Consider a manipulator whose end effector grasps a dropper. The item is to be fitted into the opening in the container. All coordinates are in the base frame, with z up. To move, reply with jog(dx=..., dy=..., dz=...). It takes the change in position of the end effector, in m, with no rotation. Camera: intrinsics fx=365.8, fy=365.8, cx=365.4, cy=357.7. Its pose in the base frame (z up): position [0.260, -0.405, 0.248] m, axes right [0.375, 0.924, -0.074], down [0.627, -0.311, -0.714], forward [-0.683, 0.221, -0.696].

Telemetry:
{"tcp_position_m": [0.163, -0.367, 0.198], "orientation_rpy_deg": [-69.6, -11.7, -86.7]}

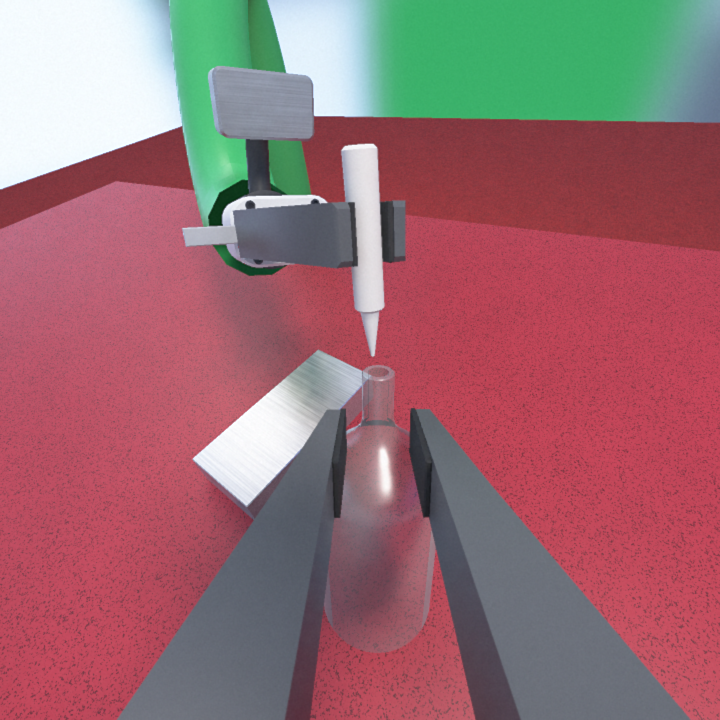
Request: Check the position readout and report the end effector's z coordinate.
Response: 0.198
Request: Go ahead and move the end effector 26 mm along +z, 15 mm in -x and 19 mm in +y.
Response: jog(dx=-0.015, dy=0.019, dz=0.026)
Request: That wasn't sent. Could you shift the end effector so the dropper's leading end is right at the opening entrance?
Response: jog(dx=0.009, dy=-0.002, dz=0.001)
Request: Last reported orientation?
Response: [-69.6, -11.7, -86.7]
